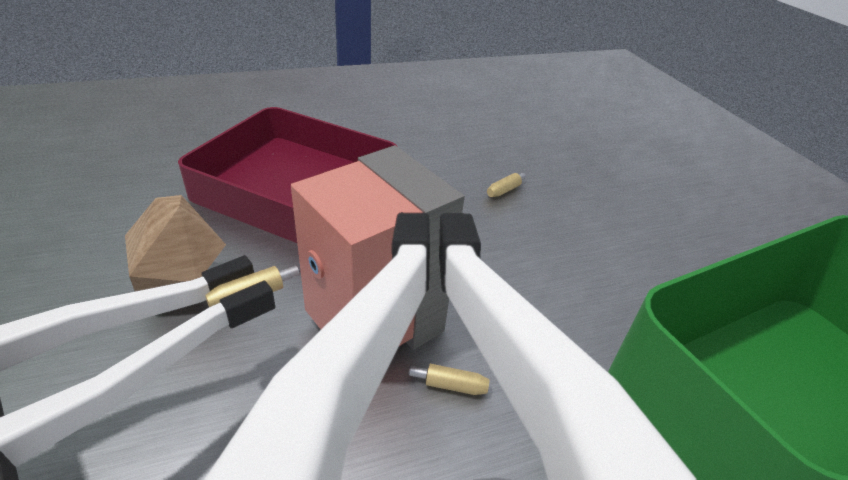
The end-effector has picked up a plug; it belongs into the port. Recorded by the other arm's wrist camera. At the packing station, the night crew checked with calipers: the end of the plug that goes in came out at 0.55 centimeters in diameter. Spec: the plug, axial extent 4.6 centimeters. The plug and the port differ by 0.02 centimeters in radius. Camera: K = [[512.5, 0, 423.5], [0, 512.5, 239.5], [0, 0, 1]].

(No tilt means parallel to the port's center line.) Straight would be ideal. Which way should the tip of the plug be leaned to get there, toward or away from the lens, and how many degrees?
Away from the lens, 3°
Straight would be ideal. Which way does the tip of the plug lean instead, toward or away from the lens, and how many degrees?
Toward the lens, 3°
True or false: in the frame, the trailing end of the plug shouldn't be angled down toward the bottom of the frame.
False
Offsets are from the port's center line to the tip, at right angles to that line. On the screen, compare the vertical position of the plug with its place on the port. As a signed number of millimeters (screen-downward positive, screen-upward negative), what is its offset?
-1 mm
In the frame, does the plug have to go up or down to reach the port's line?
It has to go down in the frame.
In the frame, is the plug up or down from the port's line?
It's up from the line in the frame.
